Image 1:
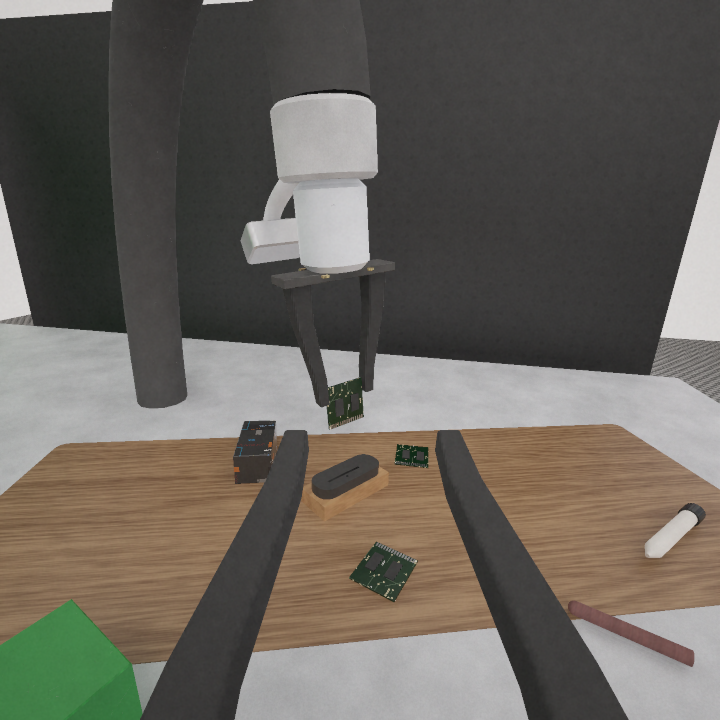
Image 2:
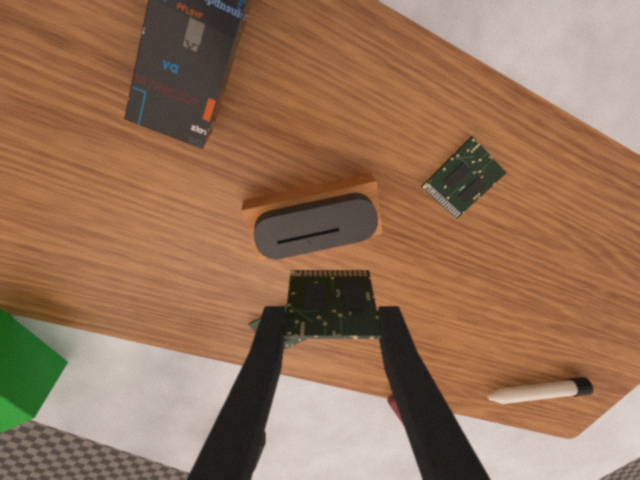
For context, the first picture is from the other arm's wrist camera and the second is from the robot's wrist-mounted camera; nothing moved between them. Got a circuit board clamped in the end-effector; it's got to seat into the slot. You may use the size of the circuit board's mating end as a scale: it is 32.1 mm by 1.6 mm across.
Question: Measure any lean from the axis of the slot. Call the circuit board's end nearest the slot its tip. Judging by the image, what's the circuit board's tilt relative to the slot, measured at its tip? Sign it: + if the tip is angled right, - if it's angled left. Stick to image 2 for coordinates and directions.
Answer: 6°
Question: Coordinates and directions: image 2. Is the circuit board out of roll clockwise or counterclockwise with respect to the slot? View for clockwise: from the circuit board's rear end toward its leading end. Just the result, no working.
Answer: Clockwise
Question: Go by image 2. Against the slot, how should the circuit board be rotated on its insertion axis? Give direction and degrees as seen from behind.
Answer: Anticlockwise 10°
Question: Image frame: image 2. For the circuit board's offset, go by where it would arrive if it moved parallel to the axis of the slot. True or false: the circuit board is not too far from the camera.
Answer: True
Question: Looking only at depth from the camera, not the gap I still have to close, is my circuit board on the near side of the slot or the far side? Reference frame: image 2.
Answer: It's on the near side.
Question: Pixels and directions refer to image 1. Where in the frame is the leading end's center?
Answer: [346, 423]
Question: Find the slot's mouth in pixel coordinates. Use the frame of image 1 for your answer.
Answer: [344, 474]
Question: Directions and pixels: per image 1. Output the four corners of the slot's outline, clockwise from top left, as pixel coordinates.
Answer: [327, 481], [357, 466], [359, 467], [329, 482]
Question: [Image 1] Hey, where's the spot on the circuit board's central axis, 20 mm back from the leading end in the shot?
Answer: [344, 401]
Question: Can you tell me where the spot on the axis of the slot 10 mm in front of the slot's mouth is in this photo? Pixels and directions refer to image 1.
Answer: [344, 463]
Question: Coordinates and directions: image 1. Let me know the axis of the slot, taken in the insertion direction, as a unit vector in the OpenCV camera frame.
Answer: [-0.03, 0.95, 0.31]
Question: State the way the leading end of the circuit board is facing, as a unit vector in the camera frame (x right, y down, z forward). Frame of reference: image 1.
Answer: [0.05, 0.92, 0.39]
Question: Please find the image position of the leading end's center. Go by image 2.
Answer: [329, 271]
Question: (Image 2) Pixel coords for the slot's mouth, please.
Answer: [308, 236]
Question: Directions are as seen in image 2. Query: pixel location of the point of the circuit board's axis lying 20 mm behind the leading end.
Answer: [331, 303]
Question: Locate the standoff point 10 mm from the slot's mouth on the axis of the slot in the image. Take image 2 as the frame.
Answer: [309, 245]
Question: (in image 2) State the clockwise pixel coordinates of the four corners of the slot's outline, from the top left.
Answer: [276, 240], [339, 227], [339, 231], [277, 244]
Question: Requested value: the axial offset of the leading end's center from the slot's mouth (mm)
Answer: 42.2
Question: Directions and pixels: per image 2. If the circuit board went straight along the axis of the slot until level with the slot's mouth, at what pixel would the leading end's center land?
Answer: [318, 224]
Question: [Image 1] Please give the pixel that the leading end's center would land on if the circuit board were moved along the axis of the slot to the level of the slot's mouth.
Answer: [345, 468]
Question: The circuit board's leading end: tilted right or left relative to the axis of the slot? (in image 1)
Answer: Right
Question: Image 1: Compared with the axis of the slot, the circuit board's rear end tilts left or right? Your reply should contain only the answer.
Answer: Left
